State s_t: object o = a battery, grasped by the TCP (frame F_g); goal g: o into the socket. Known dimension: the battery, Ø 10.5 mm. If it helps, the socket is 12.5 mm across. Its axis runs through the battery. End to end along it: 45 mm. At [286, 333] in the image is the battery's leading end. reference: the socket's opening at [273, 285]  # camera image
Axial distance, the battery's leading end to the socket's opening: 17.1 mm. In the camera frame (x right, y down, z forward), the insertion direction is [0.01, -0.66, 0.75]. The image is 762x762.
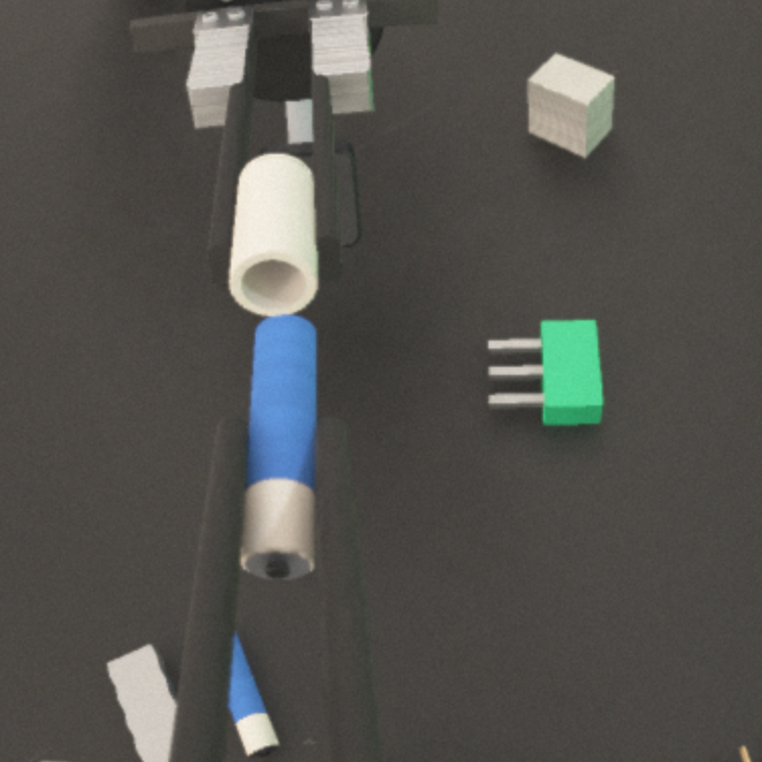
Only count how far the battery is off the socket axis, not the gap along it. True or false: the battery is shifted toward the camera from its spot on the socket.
True

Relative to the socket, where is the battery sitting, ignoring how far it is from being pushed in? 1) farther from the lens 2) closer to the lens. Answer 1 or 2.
2

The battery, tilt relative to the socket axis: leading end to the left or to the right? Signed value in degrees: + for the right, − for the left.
1

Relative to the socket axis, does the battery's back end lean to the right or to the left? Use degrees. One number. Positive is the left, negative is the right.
1

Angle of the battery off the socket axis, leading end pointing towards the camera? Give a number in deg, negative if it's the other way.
5

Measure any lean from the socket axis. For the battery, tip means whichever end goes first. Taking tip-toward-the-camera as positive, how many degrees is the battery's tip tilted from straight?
5 degrees
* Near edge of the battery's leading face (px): [286, 313]
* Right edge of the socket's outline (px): [306, 286]
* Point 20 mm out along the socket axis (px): [271, 360]
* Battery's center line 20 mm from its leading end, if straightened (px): [284, 421]
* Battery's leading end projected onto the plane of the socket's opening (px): [287, 269]
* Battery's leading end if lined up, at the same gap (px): [271, 349]
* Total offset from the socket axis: 4.7 mm
